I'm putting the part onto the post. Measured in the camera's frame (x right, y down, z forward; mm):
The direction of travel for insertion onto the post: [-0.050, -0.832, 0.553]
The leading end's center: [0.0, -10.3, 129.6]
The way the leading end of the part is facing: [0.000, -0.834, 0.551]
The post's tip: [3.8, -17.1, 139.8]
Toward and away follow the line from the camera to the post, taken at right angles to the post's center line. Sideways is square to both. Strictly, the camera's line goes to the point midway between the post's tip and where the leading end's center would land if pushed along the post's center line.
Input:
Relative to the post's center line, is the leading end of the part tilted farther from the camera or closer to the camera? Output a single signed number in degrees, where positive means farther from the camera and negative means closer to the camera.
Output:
0

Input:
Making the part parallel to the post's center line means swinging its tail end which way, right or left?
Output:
right

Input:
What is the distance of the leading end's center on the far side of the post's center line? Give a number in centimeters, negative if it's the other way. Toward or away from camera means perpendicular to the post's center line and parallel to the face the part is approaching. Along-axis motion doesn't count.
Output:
-0.50

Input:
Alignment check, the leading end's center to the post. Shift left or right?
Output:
right
